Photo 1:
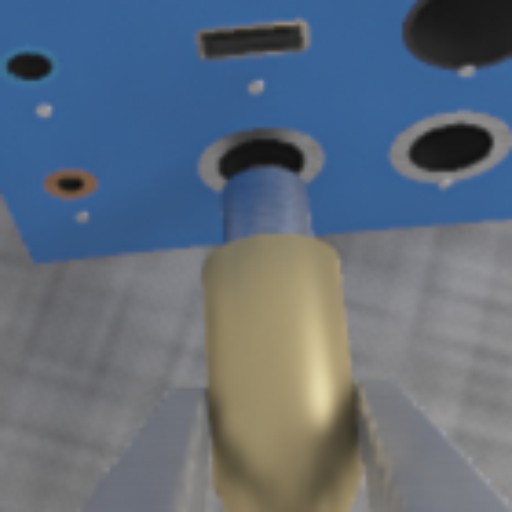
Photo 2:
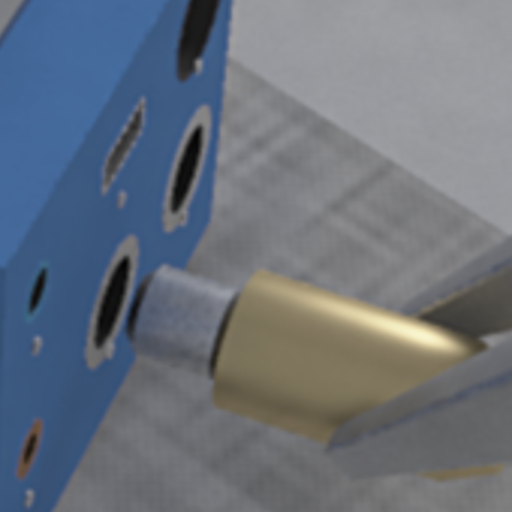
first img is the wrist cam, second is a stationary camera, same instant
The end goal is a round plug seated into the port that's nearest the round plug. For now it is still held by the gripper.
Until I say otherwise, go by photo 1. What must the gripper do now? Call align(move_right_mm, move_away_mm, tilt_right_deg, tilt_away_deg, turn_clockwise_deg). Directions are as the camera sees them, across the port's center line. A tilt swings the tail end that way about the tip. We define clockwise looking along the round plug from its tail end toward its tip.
align(0.0, 0.8, 1, 0, 0)
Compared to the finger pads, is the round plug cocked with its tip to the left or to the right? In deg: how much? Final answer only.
Left, 2 degrees
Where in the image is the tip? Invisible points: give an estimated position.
(263, 181)
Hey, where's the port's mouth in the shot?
(261, 163)
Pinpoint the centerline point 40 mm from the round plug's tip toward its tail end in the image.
(285, 450)
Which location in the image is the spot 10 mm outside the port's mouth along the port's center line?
(267, 223)
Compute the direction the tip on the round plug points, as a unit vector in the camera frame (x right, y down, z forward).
[-0.05, -0.93, 0.36]
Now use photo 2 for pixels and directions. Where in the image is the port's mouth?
(112, 302)
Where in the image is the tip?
(138, 305)
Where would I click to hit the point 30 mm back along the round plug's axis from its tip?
(356, 376)
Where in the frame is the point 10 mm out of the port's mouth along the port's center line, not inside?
(184, 324)
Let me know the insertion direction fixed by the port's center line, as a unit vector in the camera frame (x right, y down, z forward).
[-0.95, -0.29, 0.14]
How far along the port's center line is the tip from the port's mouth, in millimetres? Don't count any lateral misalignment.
4 mm
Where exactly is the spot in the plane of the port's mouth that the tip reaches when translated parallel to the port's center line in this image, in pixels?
(112, 297)
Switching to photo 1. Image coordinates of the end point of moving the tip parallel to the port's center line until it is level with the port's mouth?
(260, 160)
